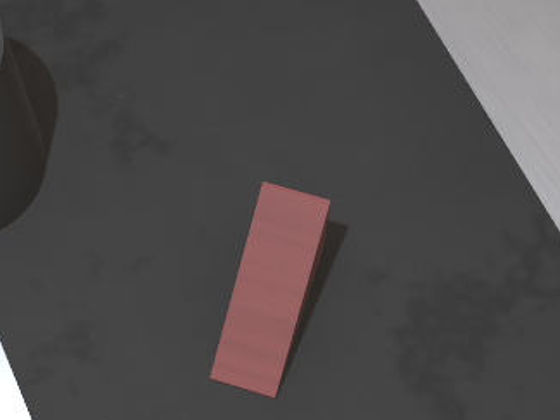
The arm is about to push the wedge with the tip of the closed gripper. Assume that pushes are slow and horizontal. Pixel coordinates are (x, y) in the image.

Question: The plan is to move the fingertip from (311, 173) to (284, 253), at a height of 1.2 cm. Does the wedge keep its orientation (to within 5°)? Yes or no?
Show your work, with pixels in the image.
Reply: In the image, it goes mostly down.
The center of mass is at (276, 275).
The push's line passes through the center of mass.
Pushing down, through the center of mass, slides it with almost no turn.
Answer: Yes
